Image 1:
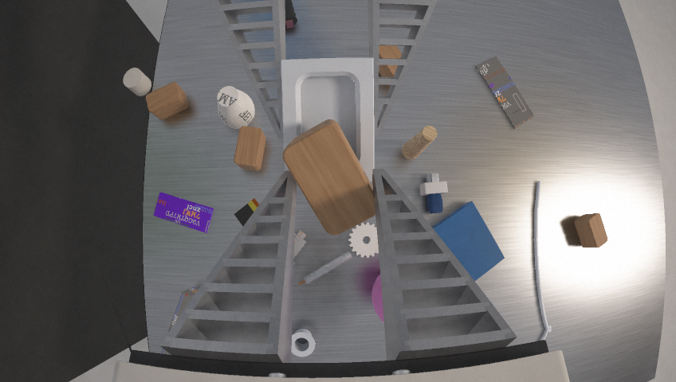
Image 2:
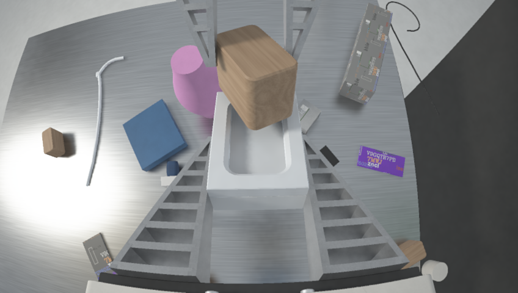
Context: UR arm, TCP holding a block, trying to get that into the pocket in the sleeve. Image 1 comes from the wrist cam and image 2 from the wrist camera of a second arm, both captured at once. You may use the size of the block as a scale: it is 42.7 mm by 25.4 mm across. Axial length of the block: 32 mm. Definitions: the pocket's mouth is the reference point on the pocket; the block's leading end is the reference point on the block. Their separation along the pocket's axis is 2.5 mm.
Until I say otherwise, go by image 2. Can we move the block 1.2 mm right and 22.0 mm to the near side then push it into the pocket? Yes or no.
No. Twist the block 27.6 deg clockwise, as seen from its rear end. Then make that move, and push it straight in.
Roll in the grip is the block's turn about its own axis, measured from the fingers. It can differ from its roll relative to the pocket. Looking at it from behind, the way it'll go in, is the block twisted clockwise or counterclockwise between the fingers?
counterclockwise
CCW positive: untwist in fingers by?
-27.6°
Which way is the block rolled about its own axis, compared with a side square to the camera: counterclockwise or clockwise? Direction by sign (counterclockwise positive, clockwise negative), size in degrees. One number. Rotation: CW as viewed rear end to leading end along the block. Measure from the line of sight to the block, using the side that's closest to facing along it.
+26.9
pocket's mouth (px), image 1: (328, 121)
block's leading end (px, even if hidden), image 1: (332, 166)
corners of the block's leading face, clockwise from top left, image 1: (290, 141), (333, 117), (372, 190), (331, 212)
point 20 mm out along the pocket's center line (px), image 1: (327, 124)
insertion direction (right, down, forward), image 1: [-0.01, -0.26, 0.96]
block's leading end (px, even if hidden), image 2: (253, 98)
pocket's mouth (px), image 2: (256, 132)
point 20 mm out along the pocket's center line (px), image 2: (256, 103)
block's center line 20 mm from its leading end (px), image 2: (253, 68)
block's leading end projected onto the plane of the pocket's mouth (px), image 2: (253, 101)
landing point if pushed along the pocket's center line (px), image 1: (332, 165)
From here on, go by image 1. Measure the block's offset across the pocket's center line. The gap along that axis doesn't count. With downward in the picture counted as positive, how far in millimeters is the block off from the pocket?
+21.9 mm
